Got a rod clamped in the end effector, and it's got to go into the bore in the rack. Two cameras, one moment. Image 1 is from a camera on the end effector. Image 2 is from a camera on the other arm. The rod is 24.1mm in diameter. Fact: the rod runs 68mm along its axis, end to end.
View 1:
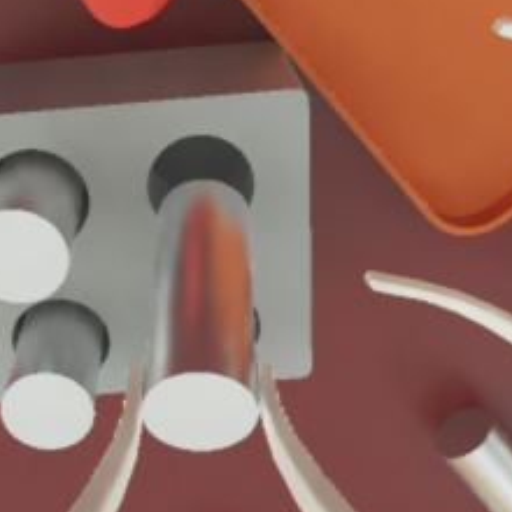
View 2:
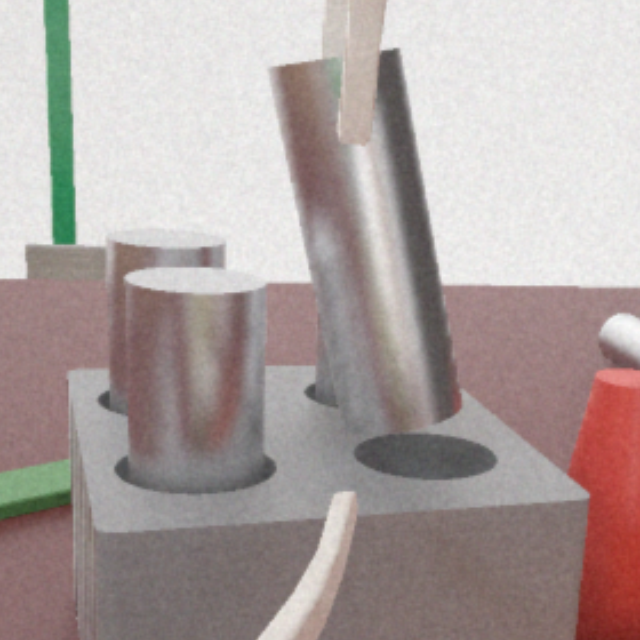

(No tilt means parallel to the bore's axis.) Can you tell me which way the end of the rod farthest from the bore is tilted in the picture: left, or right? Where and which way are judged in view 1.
Left
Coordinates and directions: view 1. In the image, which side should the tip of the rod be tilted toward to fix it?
Left
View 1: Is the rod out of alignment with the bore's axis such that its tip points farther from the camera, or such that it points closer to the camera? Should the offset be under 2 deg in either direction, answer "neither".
closer
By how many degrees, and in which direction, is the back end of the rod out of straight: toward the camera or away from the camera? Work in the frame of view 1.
12.6°, away from the camera
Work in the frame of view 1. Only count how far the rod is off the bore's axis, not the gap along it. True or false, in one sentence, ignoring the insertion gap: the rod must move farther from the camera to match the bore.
False, it must not move farther from the camera.
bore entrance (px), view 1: (200, 187)
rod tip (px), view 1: (204, 218)
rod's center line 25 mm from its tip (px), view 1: (202, 279)
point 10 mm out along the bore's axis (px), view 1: (202, 201)
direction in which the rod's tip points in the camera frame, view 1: [0.03, -0.68, 0.73]
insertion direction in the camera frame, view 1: [-0.02, -0.50, 0.86]
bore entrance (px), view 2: (426, 455)
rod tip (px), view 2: (402, 414)
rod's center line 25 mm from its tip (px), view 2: (379, 290)
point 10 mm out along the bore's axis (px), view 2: (428, 407)
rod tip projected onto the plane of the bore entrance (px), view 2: (400, 456)
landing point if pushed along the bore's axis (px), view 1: (202, 205)
